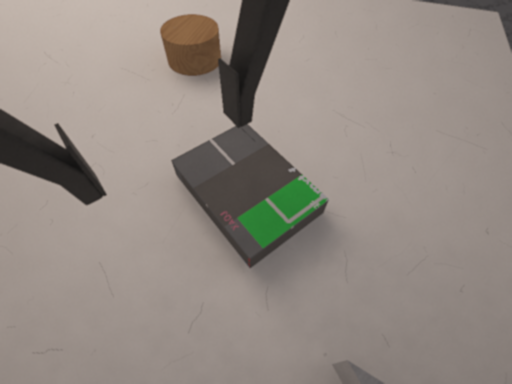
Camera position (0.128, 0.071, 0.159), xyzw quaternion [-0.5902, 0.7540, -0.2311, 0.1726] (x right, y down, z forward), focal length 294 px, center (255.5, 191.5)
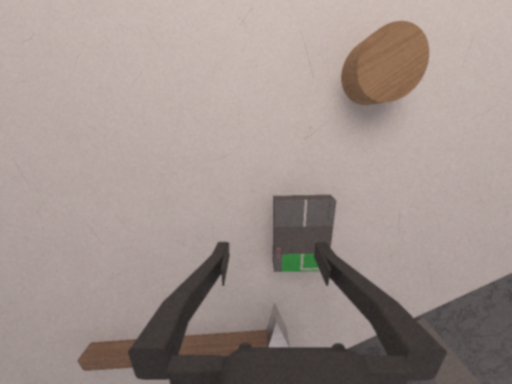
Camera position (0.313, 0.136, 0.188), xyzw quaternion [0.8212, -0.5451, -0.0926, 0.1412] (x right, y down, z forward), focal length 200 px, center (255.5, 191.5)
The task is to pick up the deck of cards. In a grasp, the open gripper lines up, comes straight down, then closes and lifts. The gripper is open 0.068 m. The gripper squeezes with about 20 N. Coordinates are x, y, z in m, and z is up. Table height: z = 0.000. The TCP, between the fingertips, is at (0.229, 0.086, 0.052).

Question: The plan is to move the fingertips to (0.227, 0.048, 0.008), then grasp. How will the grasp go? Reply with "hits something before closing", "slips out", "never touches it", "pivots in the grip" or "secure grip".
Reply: secure grip
